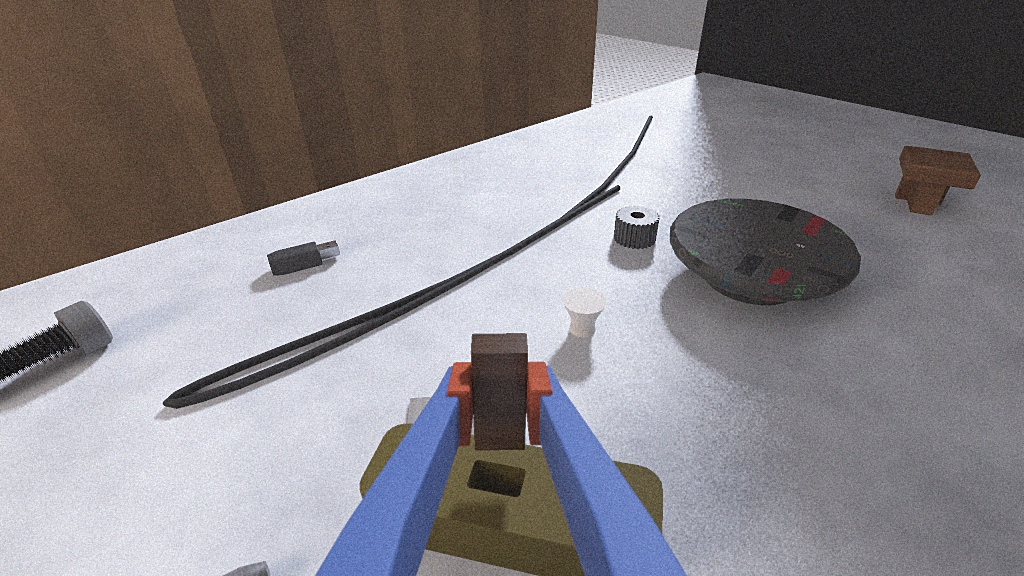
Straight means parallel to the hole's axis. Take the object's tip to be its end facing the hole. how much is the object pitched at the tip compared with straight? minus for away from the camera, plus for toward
+3°
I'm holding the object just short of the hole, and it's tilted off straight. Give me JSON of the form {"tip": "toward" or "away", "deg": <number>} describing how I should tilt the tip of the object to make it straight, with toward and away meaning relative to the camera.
{"tip": "away", "deg": 3}
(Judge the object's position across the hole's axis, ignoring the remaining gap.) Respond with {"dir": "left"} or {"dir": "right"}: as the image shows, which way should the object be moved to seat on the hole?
{"dir": "left"}
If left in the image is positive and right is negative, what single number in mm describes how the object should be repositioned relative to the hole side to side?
+1.8 mm
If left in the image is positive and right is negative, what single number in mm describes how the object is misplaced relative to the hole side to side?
-1.8 mm
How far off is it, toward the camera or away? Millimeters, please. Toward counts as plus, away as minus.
-6.2 mm
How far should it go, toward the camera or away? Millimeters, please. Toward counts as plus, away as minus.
+6.2 mm
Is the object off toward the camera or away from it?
away
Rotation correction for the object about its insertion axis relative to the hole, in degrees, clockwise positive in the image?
+15
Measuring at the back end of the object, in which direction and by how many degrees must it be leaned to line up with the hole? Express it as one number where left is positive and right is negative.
+2°
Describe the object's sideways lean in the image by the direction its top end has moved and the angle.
Right, 2°
